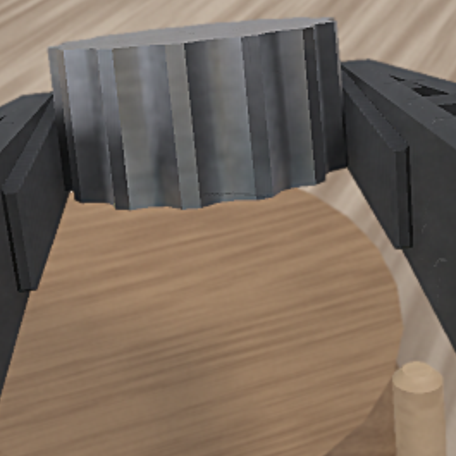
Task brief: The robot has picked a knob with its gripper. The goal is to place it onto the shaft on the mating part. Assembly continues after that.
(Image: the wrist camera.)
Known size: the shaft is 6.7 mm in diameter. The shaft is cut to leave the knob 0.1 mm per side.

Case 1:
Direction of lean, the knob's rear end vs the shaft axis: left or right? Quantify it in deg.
0 degrees
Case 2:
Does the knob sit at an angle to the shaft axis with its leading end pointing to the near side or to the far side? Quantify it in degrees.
Near side, 4 degrees
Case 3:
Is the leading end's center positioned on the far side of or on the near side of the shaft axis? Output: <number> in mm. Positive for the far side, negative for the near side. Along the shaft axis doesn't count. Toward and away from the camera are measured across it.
-3.3
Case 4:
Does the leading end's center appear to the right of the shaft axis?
No
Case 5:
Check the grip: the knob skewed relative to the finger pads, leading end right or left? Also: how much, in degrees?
0 degrees
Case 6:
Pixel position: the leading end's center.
(207, 170)
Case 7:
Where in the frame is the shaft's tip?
(417, 369)
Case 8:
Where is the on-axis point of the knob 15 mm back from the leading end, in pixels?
(195, 50)
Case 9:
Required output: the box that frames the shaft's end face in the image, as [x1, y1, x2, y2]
[402, 361, 432, 377]
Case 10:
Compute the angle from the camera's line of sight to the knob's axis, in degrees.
77 degrees
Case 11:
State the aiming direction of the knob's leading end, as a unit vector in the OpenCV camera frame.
[0.10, 0.99, 0.13]
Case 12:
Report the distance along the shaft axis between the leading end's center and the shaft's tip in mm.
30.7 mm
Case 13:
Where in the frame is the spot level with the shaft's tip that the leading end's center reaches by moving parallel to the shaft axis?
(230, 392)
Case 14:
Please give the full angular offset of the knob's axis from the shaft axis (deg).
4 degrees
